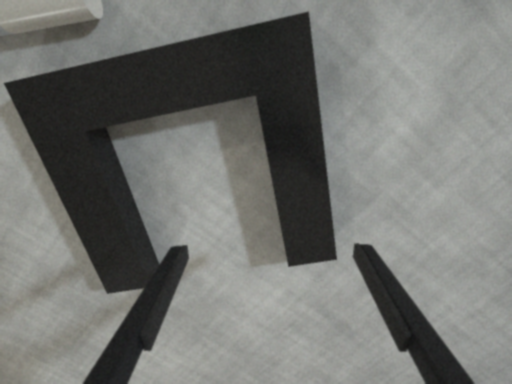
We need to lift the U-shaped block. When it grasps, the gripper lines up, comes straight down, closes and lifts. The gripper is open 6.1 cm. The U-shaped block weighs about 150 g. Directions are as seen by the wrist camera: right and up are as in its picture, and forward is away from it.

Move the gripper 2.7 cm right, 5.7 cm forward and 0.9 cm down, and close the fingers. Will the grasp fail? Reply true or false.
false

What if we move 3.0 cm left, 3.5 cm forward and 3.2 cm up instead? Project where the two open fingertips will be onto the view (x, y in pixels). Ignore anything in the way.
[145, 171] and [268, 169]

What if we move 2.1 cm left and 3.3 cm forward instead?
[162, 237] and [287, 236]

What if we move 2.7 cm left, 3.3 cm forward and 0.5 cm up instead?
[149, 227] and [273, 226]

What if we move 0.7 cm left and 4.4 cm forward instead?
[195, 234] and [311, 232]

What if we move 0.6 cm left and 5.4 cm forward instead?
[200, 231] and [309, 230]
